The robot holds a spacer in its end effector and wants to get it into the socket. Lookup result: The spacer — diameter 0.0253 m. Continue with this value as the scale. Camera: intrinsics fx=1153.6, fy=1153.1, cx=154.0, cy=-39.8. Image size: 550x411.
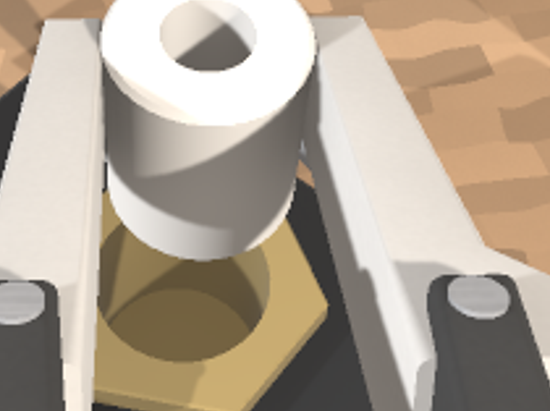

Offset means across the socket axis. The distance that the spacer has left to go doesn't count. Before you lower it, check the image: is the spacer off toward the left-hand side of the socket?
No
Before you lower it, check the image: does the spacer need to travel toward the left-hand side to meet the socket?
Yes
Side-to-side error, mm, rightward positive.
2.1 mm
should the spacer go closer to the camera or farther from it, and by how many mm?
closer to the camera, 4.7 mm
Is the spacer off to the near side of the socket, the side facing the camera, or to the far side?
far
